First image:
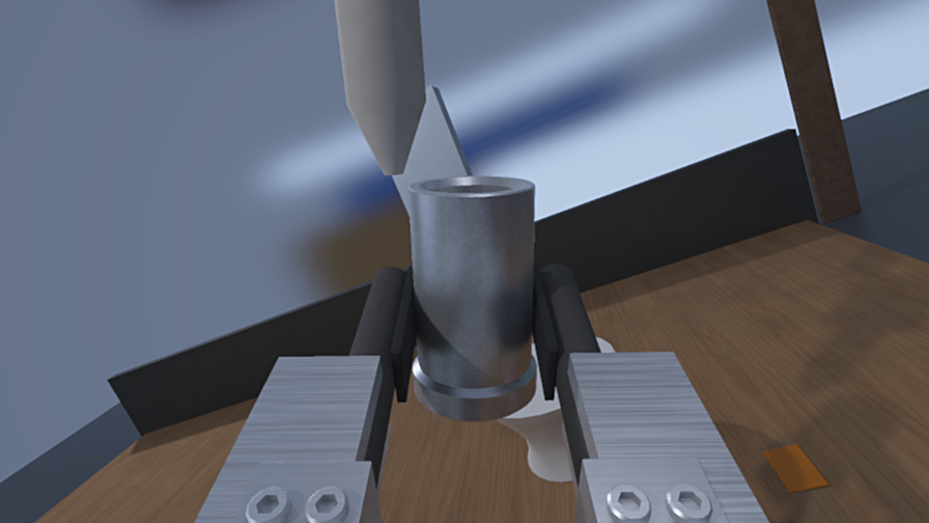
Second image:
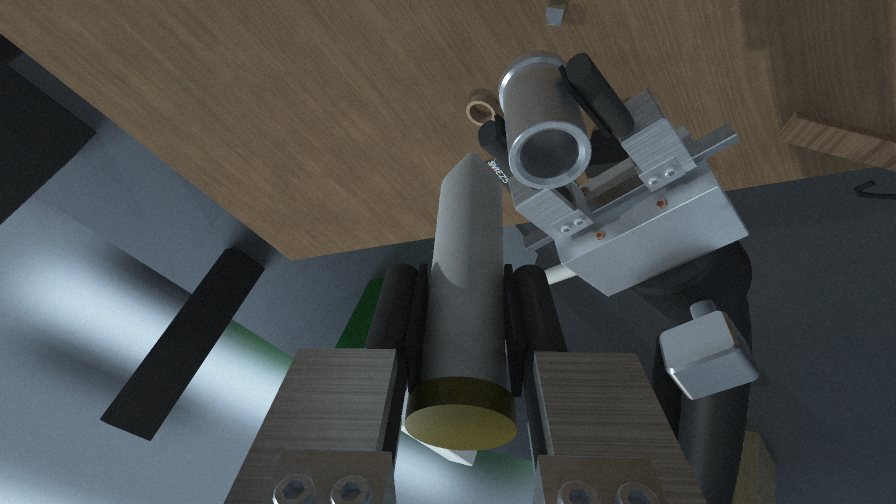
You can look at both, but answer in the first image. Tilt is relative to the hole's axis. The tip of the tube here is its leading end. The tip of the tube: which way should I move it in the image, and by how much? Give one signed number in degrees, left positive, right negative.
2°

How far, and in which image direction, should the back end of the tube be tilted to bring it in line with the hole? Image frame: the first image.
2° to the right

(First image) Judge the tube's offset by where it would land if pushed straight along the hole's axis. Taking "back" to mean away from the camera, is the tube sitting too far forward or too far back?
too far back

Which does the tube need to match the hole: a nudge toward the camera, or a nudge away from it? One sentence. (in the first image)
It needs a nudge toward the camera.

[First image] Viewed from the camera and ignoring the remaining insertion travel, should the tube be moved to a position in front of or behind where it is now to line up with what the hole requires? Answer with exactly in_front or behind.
in_front

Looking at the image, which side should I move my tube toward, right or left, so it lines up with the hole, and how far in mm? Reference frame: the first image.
Right, 20.2 mm

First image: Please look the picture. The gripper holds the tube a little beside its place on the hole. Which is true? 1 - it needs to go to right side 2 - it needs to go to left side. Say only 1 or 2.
1
